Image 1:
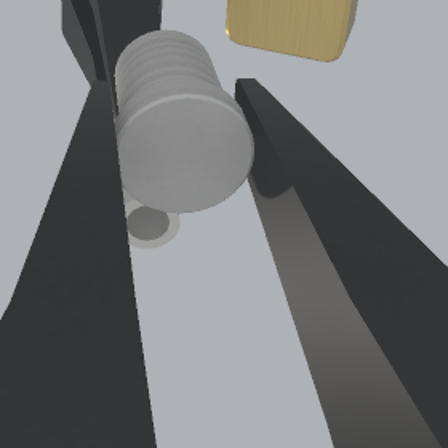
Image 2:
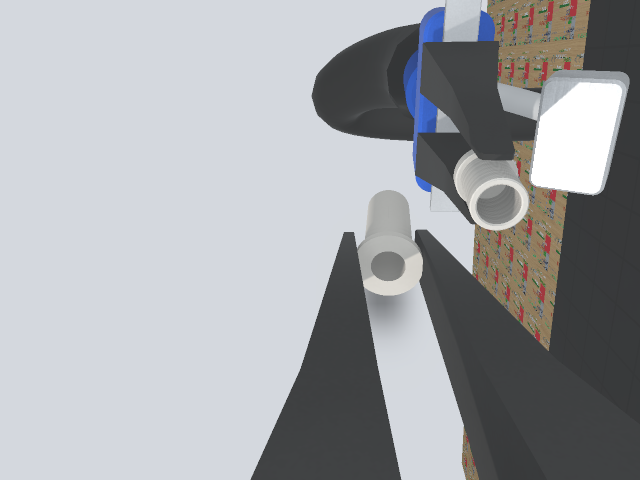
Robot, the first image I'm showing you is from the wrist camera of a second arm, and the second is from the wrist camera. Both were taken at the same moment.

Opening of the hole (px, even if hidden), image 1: (163, 73)
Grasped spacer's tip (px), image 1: (147, 223)
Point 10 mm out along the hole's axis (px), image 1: (156, 47)
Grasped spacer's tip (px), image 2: (388, 209)
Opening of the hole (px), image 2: (499, 205)
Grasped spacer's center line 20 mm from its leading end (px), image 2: (388, 242)
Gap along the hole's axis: 0 mm
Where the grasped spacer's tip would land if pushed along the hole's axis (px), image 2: (388, 208)
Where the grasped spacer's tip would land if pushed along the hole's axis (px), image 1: (147, 223)
